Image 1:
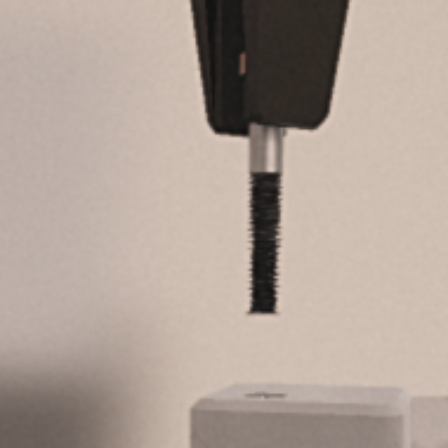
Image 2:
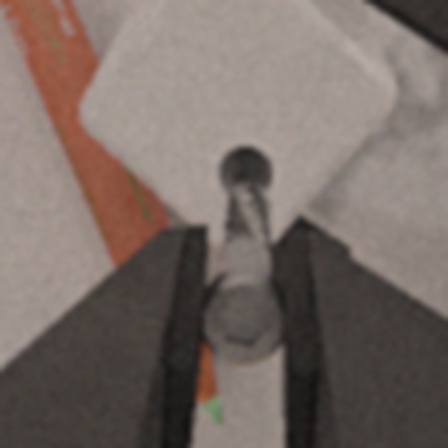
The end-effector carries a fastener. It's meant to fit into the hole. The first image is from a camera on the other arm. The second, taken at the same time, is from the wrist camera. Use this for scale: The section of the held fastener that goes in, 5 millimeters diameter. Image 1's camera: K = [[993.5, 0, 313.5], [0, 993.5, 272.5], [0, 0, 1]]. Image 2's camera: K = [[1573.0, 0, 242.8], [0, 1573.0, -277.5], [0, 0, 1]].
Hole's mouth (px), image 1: (263, 395)
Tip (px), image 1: (263, 314)
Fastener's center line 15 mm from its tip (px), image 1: (265, 206)
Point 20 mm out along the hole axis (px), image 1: (266, 251)
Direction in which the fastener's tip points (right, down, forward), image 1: [-0.02, 1.00, -0.02]
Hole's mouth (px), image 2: (245, 173)
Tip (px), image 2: (248, 205)
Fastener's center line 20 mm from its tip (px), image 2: (246, 263)
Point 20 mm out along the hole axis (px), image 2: (243, 223)
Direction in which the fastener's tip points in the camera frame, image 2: [0.02, 0.02, 1.00]
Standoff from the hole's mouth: 11.2 mm
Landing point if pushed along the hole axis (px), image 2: (249, 178)
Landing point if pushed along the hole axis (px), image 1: (261, 395)

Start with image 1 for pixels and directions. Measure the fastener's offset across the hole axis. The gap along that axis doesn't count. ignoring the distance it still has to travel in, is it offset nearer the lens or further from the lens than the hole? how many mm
nearer the lens, 0.7 mm

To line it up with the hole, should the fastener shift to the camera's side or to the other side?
the other side

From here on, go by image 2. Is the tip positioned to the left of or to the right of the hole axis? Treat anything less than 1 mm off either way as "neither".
neither
